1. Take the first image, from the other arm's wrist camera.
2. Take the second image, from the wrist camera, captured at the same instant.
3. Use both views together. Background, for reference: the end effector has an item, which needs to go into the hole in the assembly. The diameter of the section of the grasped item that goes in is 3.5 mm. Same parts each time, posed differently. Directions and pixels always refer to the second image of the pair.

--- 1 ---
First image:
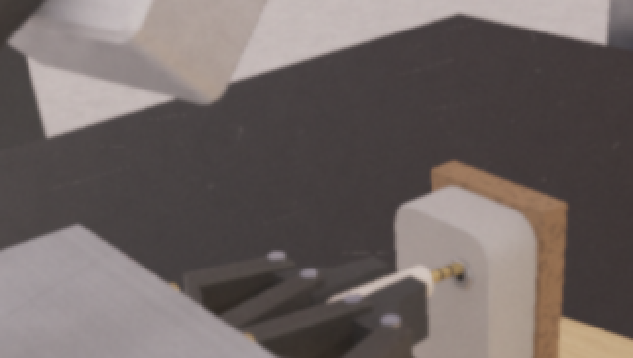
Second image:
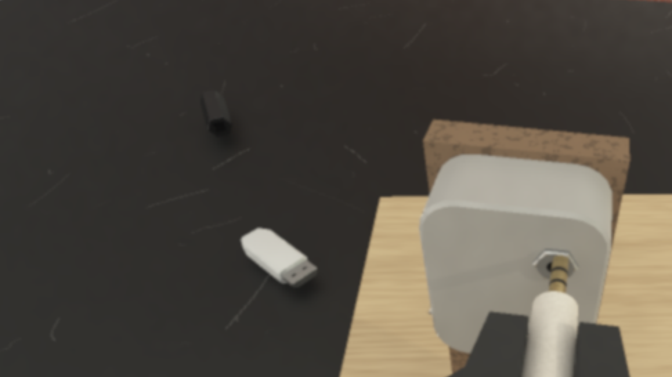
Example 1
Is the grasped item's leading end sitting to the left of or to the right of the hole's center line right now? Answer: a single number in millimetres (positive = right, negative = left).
1
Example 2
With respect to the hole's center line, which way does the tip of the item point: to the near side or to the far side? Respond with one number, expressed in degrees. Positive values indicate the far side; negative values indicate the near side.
3
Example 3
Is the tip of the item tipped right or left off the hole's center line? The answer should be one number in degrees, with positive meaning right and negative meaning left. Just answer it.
0
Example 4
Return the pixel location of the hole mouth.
(555, 267)
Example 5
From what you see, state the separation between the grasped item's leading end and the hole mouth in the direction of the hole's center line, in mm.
0

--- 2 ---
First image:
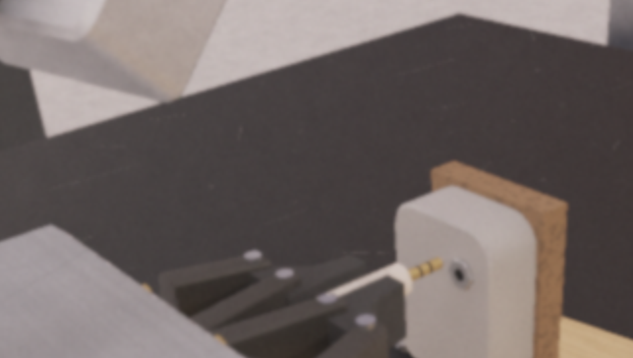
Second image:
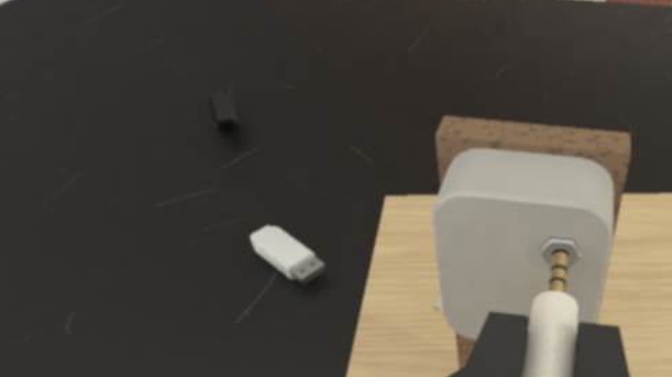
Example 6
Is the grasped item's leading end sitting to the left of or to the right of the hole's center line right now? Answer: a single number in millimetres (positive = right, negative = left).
0
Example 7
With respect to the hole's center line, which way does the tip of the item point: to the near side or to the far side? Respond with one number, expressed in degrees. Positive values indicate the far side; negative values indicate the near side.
0
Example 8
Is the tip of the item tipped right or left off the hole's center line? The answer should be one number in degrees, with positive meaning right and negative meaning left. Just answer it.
0
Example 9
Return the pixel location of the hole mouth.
(560, 255)
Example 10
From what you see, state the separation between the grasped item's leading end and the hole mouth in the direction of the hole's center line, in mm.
7

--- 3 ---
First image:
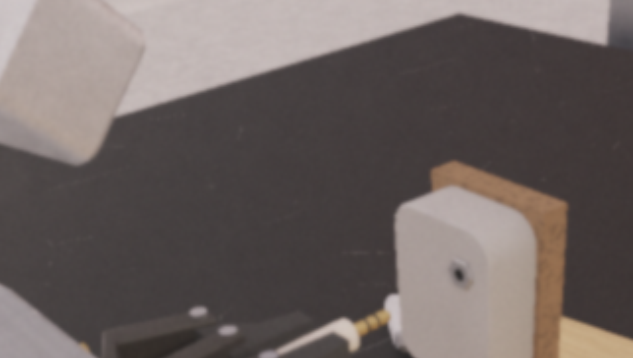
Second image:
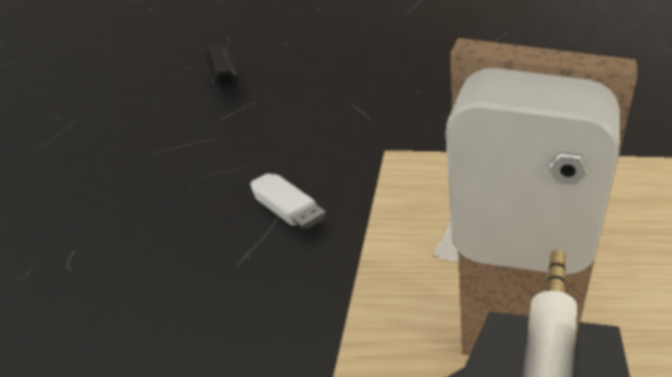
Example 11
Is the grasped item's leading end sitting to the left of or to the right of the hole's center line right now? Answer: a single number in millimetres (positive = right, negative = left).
0
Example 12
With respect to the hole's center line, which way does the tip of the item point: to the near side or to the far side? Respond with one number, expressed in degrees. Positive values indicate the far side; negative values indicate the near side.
-1
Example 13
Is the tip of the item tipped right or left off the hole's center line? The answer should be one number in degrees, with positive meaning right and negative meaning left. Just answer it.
-1
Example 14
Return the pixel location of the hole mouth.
(567, 170)
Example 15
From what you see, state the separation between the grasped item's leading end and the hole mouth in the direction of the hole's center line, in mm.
26
